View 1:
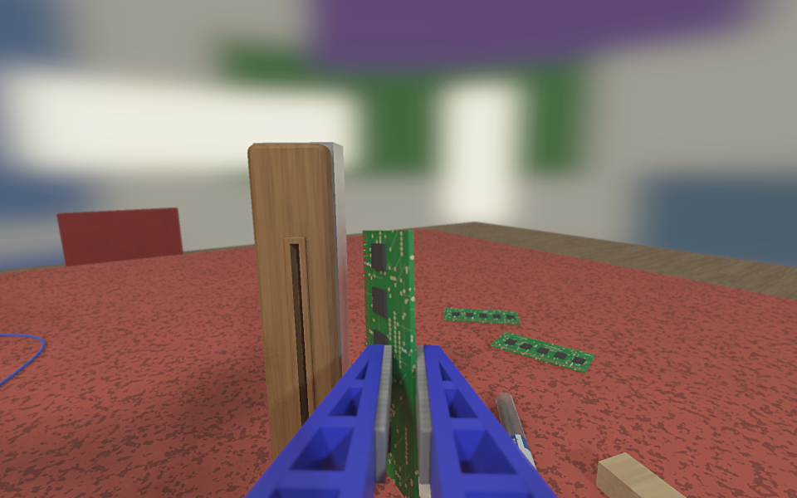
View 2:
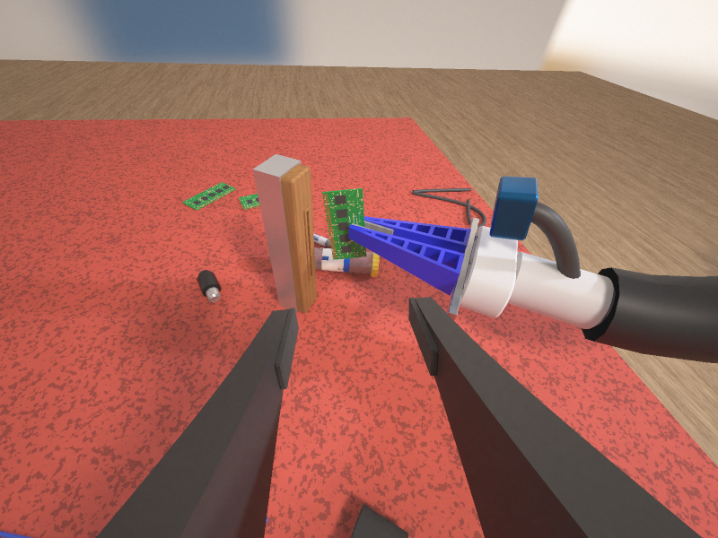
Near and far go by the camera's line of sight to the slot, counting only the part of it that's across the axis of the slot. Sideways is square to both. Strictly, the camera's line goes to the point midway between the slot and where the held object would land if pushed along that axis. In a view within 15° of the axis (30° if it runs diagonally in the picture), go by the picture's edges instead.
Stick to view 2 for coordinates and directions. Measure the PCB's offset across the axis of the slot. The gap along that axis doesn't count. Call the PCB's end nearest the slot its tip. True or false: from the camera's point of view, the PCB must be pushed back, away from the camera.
False

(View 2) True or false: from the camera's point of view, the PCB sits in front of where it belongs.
False

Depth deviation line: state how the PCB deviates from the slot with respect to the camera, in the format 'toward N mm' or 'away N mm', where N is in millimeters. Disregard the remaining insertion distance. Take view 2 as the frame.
away 14.3 mm

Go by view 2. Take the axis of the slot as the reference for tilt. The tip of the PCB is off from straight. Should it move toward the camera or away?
away

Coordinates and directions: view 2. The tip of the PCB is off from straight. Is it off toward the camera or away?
toward

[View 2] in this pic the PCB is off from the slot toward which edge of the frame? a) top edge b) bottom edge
a

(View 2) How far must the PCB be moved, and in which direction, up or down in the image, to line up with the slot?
21.7 mm down

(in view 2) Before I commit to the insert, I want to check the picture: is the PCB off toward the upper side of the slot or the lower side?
It's off toward the upper side in the picture.

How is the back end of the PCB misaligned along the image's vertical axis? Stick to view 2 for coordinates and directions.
Tilted up

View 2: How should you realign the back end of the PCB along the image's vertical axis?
Tilt it down
